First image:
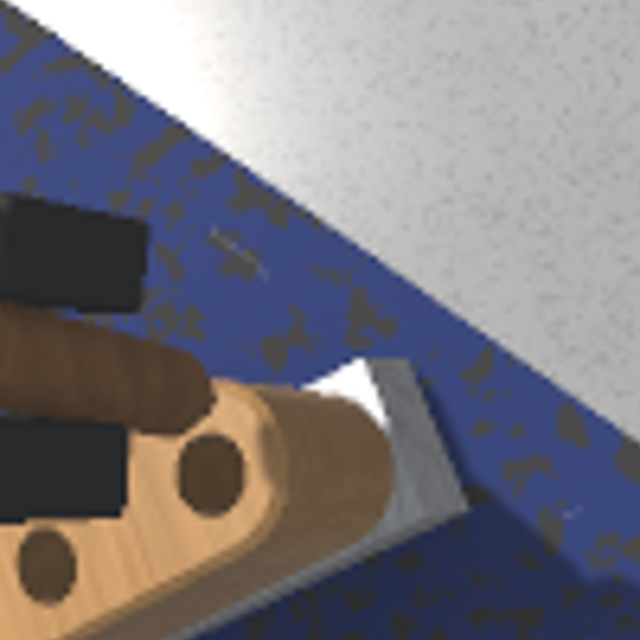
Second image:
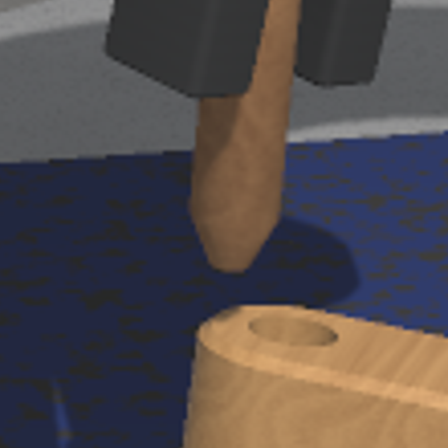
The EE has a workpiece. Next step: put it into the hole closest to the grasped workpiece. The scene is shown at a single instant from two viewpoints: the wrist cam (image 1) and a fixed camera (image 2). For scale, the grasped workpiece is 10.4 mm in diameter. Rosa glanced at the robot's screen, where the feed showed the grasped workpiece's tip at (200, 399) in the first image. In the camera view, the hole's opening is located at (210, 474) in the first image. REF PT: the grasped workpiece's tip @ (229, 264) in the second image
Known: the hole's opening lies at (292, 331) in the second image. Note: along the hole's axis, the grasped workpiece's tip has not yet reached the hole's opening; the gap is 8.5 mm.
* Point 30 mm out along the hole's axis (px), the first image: (61, 473)
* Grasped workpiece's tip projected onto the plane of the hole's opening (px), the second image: (220, 333)
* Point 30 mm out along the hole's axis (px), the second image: (329, 84)
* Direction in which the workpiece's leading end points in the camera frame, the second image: [-0.08, 0.95, 0.32]
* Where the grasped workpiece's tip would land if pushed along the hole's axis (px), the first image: (237, 403)

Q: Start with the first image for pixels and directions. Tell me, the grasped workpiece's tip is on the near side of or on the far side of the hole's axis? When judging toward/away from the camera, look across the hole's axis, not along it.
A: Near side

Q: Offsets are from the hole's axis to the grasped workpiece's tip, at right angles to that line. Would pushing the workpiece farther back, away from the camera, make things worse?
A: No
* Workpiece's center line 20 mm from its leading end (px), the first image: (100, 377)
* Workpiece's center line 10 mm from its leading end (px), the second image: (237, 182)

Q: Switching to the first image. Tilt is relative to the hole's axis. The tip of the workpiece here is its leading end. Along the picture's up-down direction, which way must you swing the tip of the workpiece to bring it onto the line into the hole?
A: Upward

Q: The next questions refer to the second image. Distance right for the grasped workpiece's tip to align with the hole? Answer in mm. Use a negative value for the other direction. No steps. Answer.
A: +8.3

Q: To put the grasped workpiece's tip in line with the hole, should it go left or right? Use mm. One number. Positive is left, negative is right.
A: -8.3
